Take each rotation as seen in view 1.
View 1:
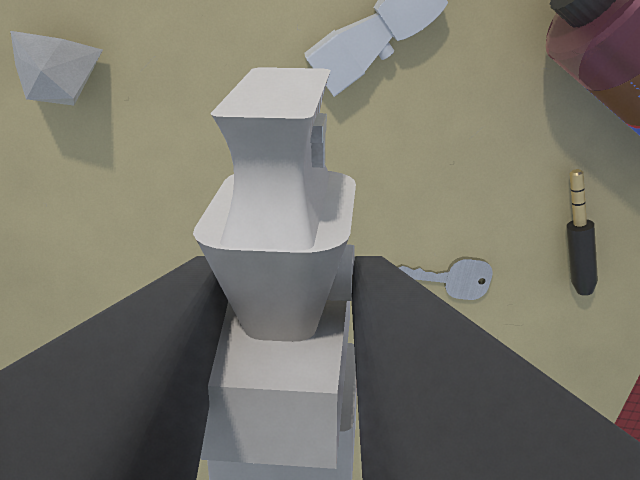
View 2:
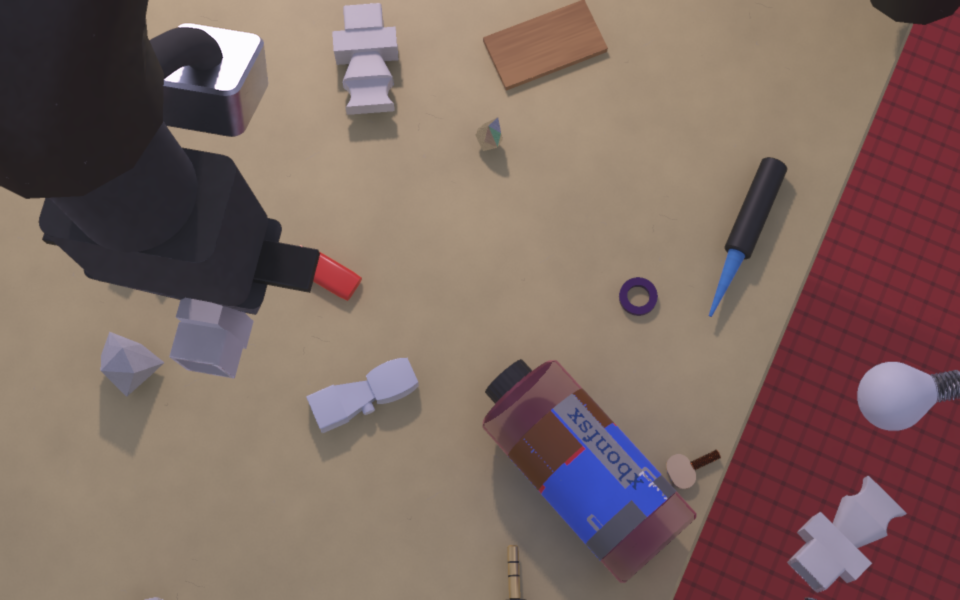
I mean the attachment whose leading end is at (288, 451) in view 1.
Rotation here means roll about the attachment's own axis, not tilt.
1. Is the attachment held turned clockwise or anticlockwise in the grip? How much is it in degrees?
5° clockwise
